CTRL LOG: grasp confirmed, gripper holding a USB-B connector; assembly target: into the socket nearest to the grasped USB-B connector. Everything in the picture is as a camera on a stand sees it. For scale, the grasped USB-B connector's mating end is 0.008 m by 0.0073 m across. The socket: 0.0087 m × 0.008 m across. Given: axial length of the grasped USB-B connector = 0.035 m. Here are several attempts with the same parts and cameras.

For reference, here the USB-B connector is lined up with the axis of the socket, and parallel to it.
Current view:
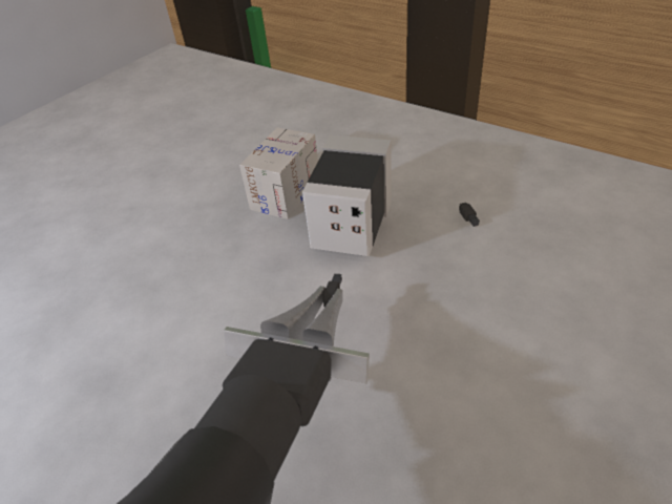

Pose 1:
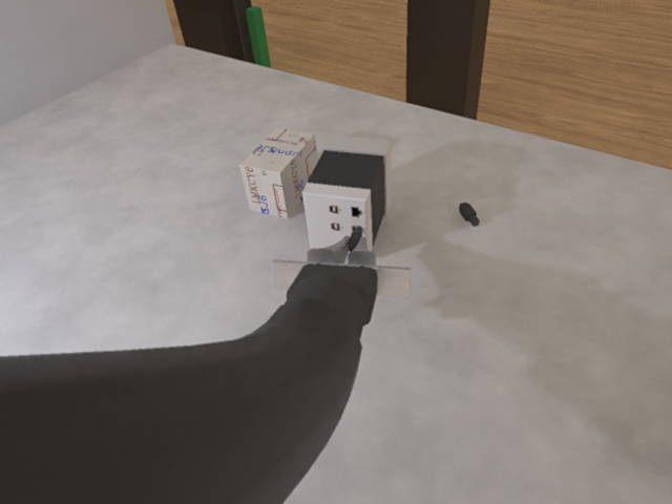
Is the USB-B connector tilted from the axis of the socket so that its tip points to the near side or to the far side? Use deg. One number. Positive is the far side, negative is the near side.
8

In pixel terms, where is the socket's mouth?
(356, 229)

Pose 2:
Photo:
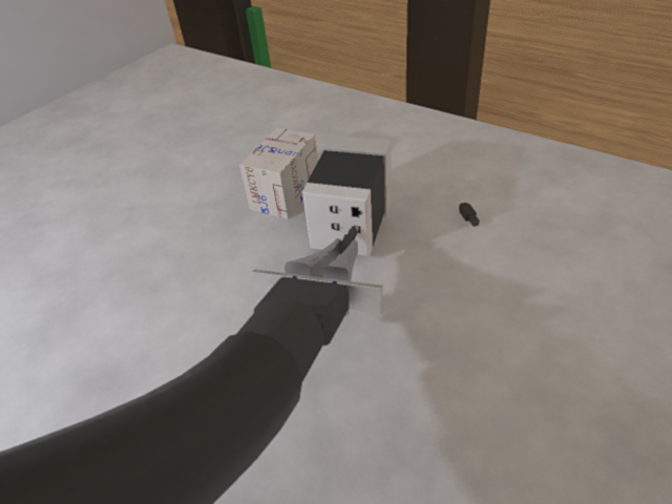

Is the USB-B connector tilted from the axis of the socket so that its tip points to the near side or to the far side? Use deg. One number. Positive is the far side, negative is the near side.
0

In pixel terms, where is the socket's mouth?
(356, 229)

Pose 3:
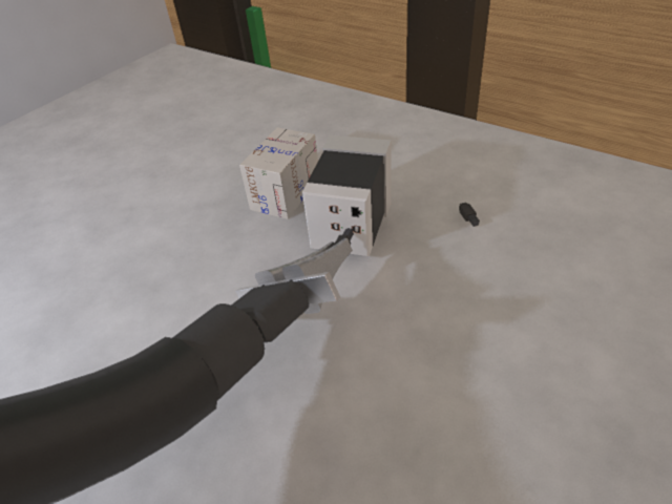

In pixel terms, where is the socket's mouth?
(356, 229)

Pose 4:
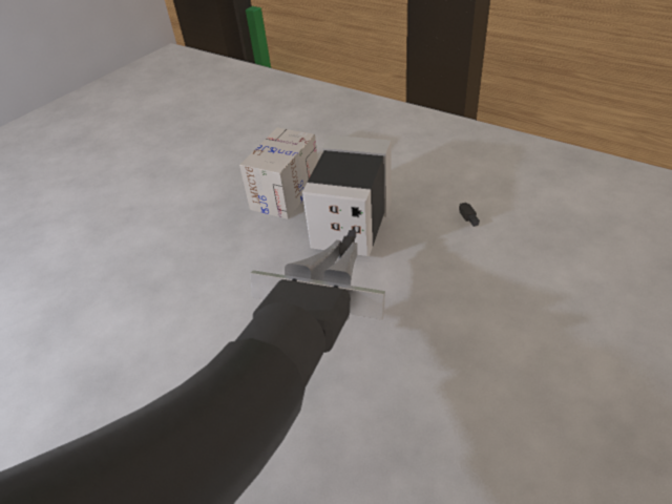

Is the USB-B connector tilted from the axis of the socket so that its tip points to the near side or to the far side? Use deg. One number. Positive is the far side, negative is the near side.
0

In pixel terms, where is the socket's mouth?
(356, 229)

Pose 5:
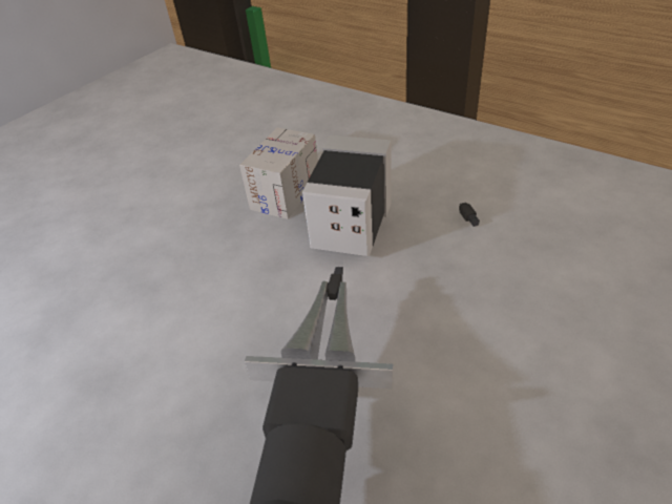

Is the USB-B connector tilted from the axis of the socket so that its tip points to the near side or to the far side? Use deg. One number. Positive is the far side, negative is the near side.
4

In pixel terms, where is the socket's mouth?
(356, 229)

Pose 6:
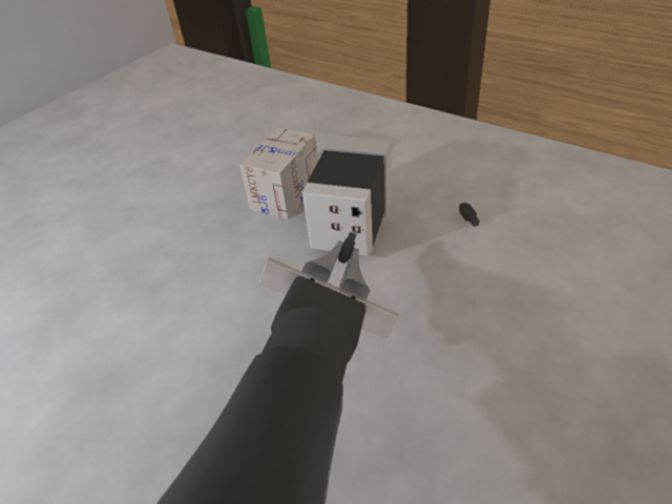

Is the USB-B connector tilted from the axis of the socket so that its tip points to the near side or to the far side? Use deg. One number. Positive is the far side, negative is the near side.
0

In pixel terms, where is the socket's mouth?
(356, 229)

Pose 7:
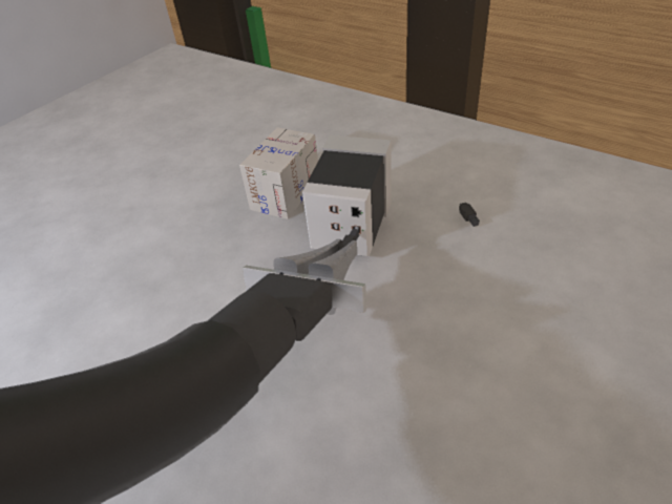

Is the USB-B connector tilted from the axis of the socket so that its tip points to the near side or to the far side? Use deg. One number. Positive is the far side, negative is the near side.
-2

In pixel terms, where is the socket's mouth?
(356, 229)
